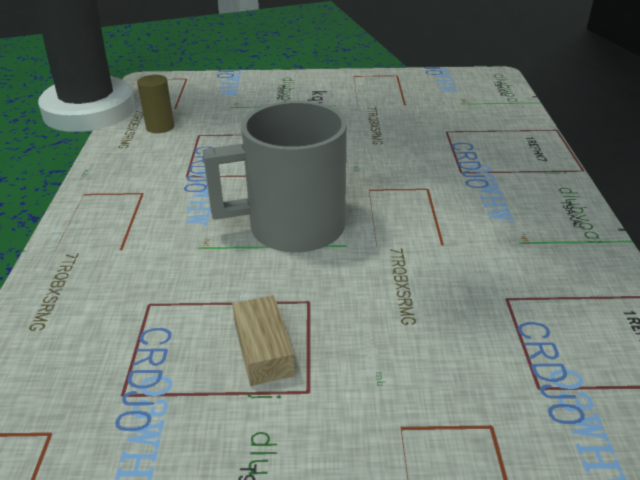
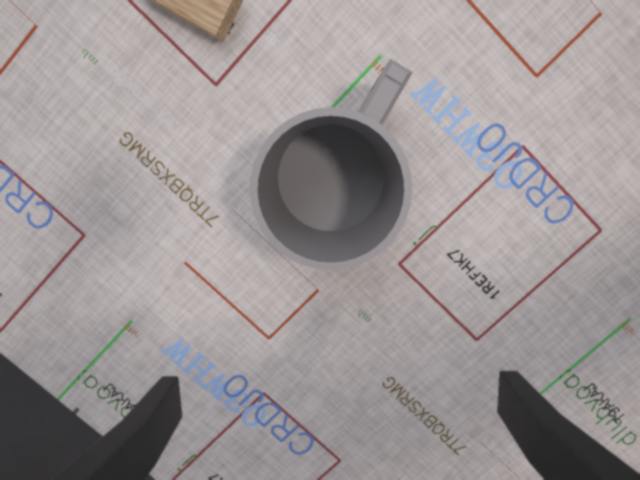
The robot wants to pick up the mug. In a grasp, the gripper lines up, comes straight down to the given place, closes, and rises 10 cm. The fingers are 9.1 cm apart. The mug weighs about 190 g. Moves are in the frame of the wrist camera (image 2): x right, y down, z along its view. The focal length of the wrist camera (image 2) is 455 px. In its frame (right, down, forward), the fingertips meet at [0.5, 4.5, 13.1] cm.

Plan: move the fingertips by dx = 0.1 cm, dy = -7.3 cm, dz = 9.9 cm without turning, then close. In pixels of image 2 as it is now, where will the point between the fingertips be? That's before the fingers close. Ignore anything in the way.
[332, 183]

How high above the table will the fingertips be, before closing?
5.6 cm

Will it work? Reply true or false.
true
